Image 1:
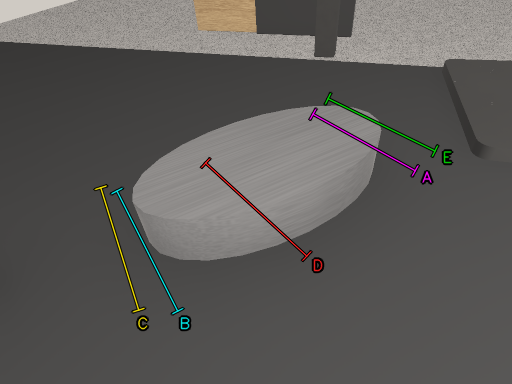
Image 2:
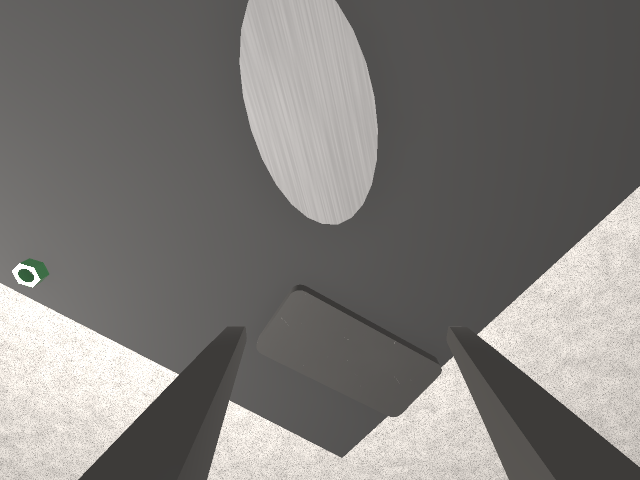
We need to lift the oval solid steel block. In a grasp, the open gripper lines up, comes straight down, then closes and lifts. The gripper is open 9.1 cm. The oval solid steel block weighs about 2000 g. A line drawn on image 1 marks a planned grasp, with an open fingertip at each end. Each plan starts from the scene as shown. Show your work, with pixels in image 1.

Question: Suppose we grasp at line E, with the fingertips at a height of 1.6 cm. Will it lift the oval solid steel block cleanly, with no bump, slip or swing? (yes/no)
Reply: Open fingertips: (328, 98) and (434, 151)
Way in: clear.
Between the pads: nothing. They close 0.9 cm to the side of it.
Answer: no

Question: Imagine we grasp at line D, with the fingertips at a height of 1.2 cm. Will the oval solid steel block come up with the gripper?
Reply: Open fingertips: (205, 163) and (306, 256)
Way in: a finger hits the oval solid steel block at (193, 140).
Answer: No
